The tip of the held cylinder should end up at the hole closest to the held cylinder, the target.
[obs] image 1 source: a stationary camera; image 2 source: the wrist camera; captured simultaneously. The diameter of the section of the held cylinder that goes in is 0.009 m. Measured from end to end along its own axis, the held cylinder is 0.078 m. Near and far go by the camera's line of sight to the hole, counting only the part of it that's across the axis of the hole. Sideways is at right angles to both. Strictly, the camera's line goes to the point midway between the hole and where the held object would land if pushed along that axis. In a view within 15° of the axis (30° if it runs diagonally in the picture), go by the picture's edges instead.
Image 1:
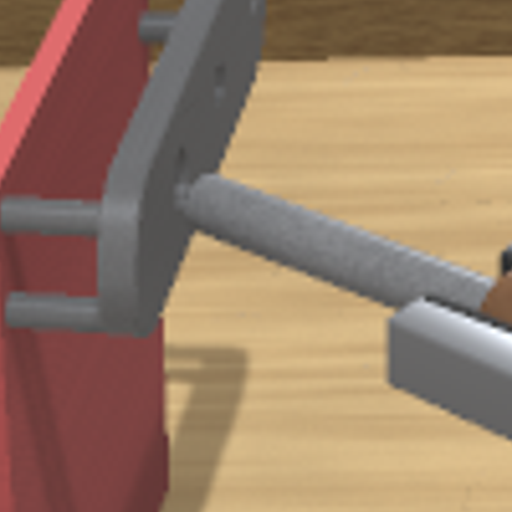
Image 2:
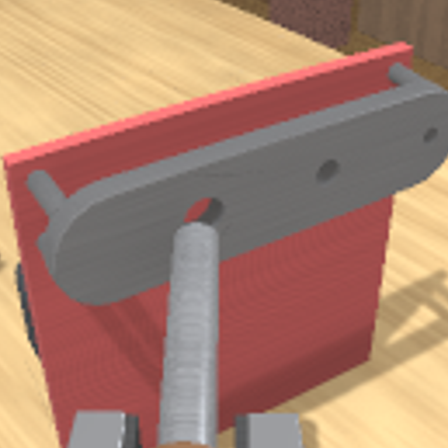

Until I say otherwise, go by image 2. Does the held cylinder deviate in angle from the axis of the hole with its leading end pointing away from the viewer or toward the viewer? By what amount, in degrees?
Away, 19°
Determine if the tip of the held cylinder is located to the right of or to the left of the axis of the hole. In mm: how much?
Left, 3.9 mm
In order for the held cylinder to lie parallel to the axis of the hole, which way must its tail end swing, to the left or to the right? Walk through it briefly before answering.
Leading end at (196, 237)
50 mm back along its center line: (187, 434)
If it were straight, that would be at (352, 398)
The difference has a component of 137.9 px to the left
At about 6.34 px/mm, that's 137.9 / 6.34 = 21.8 mm
Its tail end leans asin(21.8 / 50) = 26° that way, so its leading end points to the right
=> Right
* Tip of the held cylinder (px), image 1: (198, 199)
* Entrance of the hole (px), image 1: (181, 177)
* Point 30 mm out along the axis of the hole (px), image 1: (383, 189)
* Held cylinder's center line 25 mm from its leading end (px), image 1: (328, 249)
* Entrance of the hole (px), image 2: (204, 217)
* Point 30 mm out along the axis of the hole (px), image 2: (289, 302)
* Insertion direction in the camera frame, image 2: [-0.52, -0.50, 0.69]
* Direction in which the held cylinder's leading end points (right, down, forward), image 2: [0.00, -0.58, 0.82]
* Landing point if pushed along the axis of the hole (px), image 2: (189, 228)
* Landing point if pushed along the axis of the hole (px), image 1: (176, 198)
